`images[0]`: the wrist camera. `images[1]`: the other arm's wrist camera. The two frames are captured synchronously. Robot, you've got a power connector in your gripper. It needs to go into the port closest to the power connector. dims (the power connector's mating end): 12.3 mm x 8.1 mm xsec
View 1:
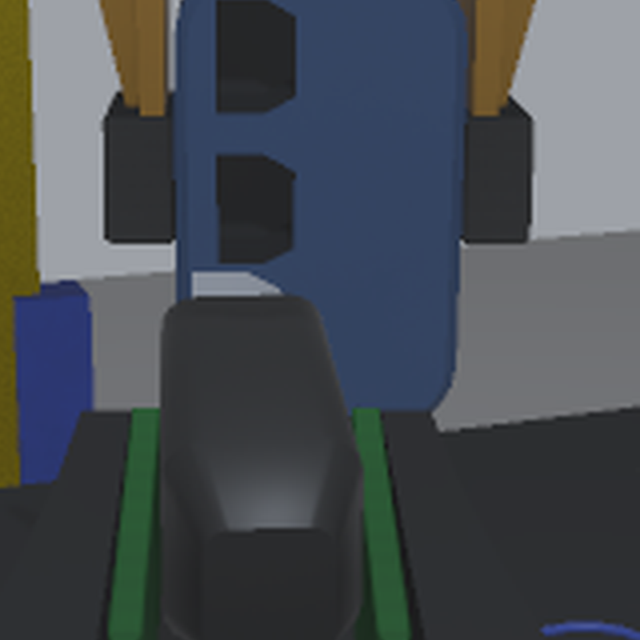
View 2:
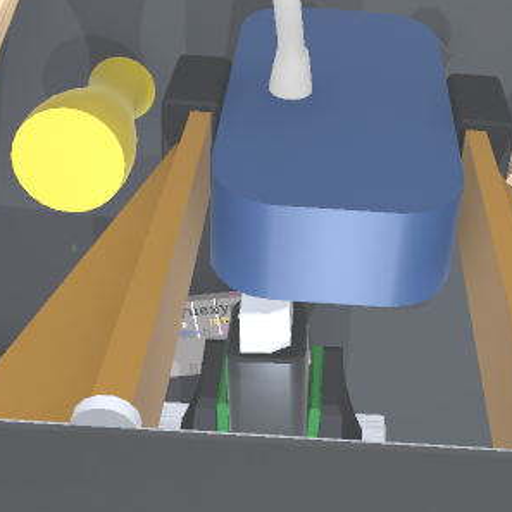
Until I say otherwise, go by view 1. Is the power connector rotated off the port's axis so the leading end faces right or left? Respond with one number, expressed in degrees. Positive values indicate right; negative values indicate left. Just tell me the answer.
-3
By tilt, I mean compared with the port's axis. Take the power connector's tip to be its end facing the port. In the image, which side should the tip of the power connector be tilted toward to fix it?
Right
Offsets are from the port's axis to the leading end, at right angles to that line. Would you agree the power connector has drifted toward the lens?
No
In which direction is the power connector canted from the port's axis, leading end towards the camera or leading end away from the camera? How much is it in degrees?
0 deg
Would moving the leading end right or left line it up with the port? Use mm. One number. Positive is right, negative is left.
2
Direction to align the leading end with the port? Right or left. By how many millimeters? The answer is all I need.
right, 2 mm
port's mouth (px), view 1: [255, 210]
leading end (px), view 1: [236, 333]
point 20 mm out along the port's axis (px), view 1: [258, 279]
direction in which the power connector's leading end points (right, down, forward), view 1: [-0.05, -0.20, 0.98]
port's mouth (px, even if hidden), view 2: [285, 179]
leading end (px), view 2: [267, 288]
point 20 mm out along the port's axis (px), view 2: [279, 280]
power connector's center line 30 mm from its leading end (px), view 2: [270, 412]
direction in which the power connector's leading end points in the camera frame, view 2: [0.02, -0.88, -0.48]
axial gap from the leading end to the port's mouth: 25 mm
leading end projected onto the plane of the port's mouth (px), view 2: [273, 166]
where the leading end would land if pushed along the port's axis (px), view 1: [236, 238]
